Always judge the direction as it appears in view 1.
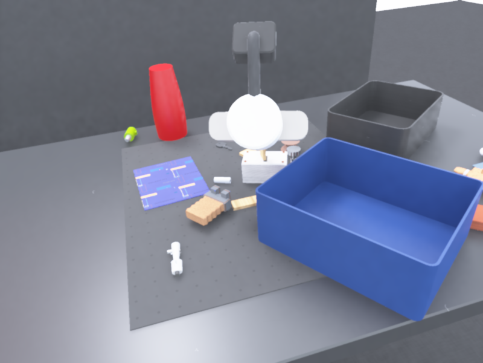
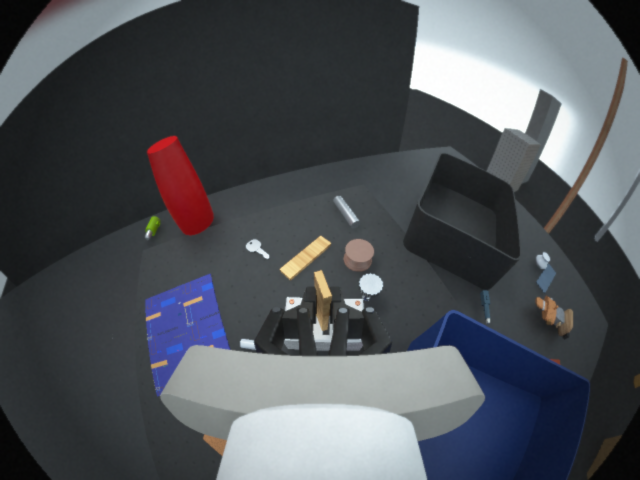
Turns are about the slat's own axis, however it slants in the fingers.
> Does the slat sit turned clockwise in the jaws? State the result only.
no
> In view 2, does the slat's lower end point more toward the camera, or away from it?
away
